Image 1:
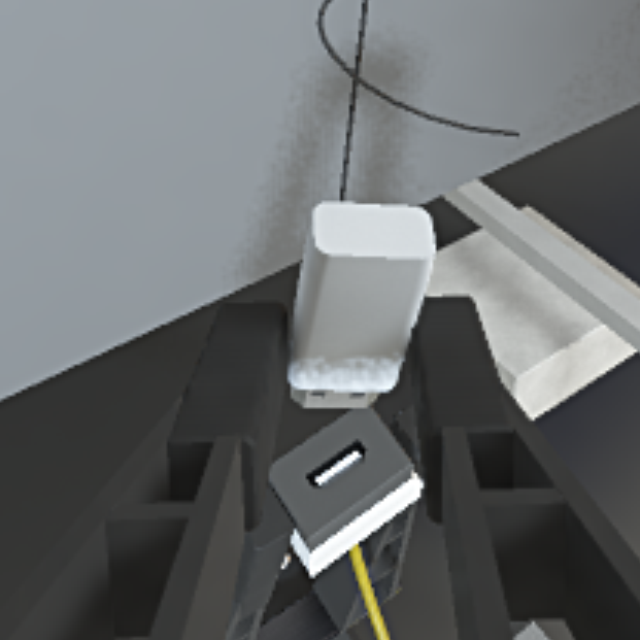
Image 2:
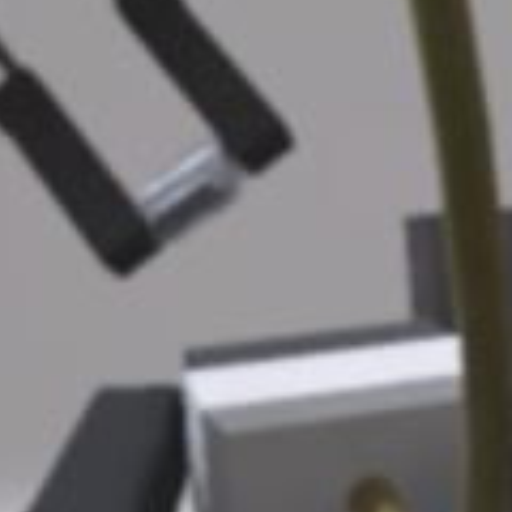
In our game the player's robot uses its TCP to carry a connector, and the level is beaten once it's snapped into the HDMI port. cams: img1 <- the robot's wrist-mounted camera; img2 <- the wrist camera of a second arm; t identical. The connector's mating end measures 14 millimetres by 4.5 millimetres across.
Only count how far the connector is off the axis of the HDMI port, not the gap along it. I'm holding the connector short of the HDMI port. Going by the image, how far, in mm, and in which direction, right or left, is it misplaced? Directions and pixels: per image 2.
5 mm, left

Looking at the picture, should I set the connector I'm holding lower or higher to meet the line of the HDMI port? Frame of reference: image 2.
lower

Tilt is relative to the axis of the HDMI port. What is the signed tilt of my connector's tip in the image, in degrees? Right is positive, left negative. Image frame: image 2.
-13.3°

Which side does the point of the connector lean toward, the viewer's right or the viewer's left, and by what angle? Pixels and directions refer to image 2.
The viewer's left, 13.3°
